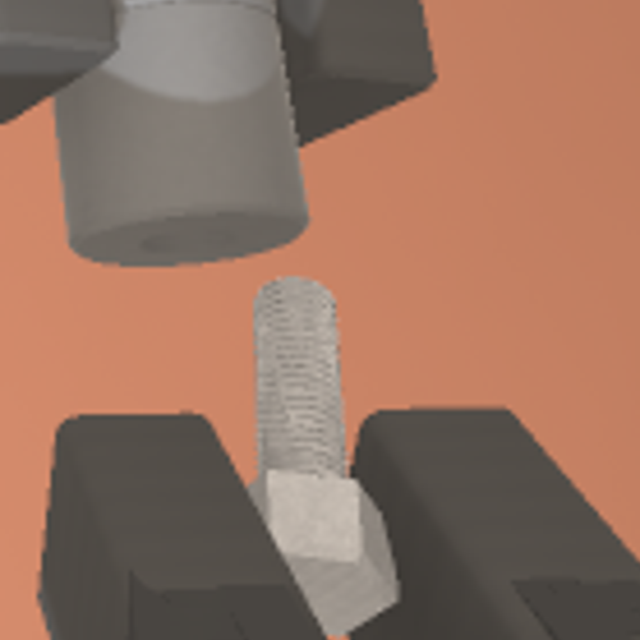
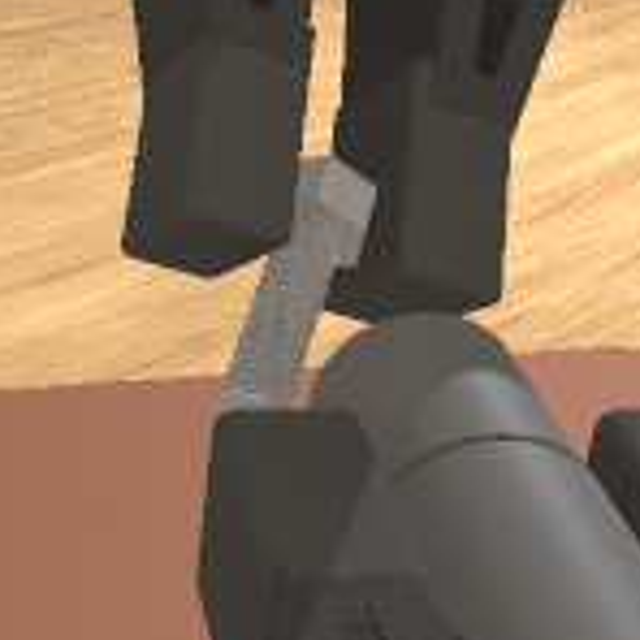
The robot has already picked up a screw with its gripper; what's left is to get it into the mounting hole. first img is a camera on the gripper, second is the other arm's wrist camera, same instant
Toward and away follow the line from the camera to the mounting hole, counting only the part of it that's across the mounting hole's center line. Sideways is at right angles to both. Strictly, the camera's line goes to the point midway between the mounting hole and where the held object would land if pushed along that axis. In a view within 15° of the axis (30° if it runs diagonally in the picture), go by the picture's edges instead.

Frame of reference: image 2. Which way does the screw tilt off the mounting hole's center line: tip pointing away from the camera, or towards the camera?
away
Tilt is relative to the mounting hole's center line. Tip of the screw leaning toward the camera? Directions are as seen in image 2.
No
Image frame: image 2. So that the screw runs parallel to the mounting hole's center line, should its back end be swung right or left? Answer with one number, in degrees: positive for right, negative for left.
-33
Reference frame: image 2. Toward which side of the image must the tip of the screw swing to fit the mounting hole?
Right
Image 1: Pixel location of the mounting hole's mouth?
x=187, y=241
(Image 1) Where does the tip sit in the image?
x=294, y=302
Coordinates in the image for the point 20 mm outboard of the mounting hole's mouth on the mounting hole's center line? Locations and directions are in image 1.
x=233, y=584
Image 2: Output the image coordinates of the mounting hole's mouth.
x=411, y=397
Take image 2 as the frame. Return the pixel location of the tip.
x=250, y=414
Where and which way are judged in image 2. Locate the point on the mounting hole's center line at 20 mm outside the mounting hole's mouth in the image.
x=329, y=246
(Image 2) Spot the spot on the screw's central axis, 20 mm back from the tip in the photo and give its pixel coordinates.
x=318, y=205
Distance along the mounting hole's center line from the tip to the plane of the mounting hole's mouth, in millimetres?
2.6 mm
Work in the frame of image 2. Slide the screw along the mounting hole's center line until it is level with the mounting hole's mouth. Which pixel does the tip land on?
x=259, y=437
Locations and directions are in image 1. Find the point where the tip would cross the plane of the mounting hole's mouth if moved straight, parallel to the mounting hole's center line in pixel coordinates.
x=287, y=262
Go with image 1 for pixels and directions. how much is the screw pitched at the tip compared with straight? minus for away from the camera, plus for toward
-34°
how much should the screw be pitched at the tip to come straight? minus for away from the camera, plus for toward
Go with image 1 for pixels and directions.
+34°
